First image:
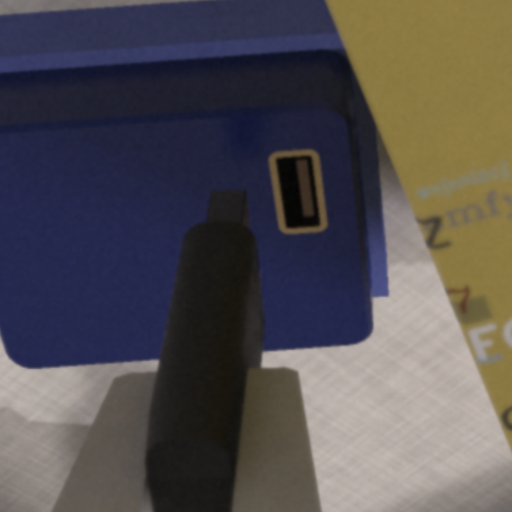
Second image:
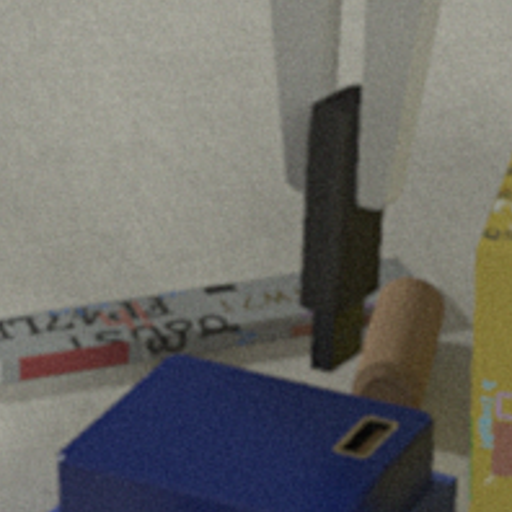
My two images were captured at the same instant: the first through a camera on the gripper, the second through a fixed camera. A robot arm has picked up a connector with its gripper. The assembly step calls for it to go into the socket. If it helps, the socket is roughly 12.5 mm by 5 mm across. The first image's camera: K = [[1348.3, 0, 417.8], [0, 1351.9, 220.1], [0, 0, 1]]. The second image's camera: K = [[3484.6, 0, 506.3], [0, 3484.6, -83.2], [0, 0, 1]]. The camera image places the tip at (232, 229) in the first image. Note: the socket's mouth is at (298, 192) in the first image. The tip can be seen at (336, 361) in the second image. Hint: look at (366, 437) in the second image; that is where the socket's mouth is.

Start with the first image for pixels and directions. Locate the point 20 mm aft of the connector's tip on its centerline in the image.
(219, 324)

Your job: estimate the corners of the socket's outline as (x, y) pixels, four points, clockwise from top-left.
(275, 157), (312, 154), (321, 226), (285, 229)

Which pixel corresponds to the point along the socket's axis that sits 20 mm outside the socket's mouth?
(296, 291)

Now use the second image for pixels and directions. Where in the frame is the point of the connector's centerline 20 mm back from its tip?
(341, 255)

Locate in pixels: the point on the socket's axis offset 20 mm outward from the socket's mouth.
(367, 336)

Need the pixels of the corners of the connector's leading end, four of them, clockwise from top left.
(308, 369), (341, 347), (363, 353), (331, 374)

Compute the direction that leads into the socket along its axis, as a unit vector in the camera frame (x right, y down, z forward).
[-0.03, 0.94, 0.35]

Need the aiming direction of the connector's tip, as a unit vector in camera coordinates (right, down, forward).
[-0.06, 0.97, 0.25]

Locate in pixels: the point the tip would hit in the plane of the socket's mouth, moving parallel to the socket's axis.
(335, 418)

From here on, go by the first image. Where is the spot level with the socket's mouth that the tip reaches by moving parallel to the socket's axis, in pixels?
(237, 174)

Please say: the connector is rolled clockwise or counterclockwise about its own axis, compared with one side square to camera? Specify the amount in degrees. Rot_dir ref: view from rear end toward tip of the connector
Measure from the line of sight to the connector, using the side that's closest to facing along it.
12° counterclockwise

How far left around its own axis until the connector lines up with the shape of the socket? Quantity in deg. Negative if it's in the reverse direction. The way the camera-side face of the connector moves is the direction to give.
2

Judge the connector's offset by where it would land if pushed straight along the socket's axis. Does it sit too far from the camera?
No.

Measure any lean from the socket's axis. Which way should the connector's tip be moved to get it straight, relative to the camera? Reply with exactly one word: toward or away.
toward

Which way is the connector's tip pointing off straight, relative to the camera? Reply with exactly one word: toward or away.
away

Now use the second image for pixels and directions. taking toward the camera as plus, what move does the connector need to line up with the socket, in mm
+6.8 mm

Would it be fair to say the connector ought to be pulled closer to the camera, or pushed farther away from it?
pulled
